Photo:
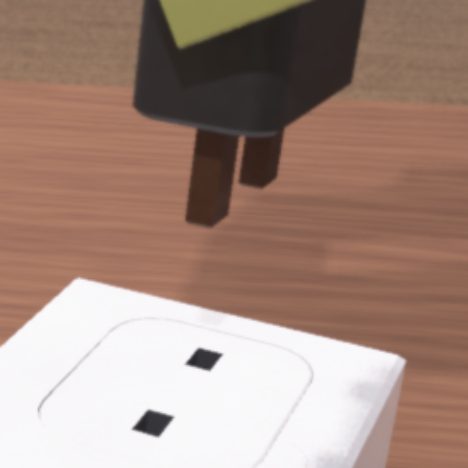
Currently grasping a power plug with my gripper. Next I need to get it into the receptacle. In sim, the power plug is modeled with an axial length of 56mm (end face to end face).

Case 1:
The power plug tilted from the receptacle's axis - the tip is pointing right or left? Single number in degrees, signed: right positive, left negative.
-2
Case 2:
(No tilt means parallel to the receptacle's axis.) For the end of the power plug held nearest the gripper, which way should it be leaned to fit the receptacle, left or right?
left
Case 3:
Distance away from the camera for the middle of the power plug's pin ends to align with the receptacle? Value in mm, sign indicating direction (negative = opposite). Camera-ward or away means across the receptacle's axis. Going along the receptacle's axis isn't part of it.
-1.9
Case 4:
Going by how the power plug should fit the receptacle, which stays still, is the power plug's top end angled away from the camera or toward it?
The top end is angled 5 degrees away from the camera.
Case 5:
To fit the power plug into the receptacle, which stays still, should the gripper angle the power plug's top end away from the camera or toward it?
Angle the top end 5 degrees toward the camera.
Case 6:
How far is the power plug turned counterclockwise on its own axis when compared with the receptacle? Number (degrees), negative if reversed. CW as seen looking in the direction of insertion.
-1
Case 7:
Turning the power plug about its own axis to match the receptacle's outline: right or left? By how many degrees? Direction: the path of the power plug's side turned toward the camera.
Right, 1°
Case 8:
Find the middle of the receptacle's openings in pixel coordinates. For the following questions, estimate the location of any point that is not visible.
(179, 389)
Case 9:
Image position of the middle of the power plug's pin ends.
(233, 201)
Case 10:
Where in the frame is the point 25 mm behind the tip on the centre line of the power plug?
(258, 26)
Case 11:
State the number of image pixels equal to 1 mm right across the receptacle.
6.5
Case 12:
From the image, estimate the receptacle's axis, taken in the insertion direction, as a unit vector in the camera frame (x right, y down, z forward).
[-0.01, 0.88, 0.47]
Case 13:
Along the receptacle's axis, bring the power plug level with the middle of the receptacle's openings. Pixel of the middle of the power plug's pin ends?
(212, 387)
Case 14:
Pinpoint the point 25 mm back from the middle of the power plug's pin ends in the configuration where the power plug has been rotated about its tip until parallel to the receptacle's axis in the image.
(252, 29)
